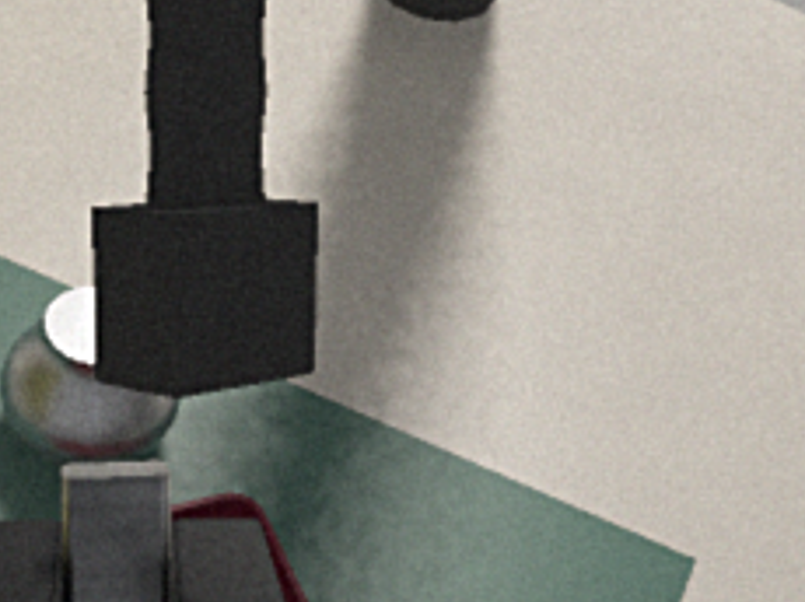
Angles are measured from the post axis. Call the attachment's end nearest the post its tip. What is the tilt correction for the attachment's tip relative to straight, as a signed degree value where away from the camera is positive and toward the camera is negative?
+6°
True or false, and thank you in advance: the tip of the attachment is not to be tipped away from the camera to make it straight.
False
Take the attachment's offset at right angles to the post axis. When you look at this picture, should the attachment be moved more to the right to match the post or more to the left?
left
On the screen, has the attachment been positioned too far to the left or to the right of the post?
It has been positioned too far to the right.
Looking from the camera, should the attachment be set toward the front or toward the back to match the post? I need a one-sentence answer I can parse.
It should be set toward the back.
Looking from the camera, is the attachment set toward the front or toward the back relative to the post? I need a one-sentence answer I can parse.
It is set toward the front.
